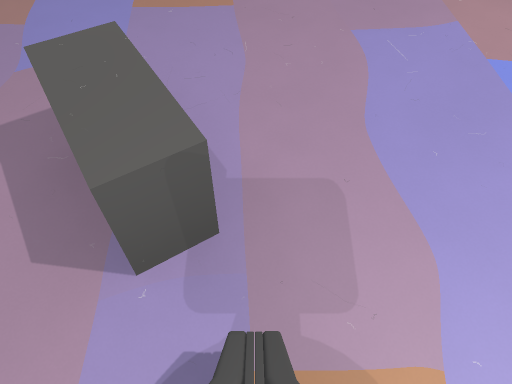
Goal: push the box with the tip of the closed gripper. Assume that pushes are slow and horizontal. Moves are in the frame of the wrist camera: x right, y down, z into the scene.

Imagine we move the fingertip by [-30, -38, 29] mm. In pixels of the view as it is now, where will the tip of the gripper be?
[160, 210]

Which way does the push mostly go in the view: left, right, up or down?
up

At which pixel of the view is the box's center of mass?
[125, 143]

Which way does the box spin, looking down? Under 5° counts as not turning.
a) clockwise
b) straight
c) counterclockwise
b

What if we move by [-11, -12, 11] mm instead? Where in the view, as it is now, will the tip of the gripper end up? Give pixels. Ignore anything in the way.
[214, 310]
